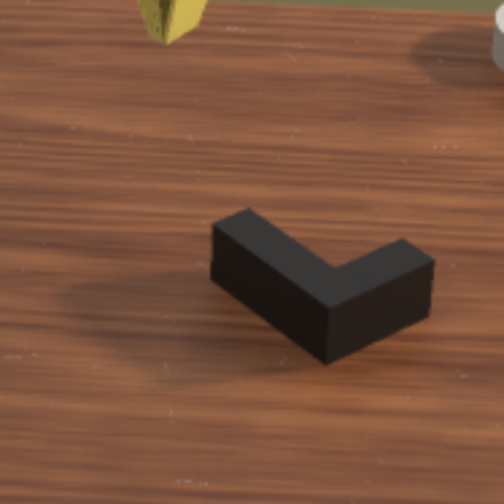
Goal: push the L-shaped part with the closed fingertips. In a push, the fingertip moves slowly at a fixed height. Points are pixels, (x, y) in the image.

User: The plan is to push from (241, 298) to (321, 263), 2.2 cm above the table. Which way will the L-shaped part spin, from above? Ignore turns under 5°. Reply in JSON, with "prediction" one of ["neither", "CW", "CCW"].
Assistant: {"prediction": "CW"}
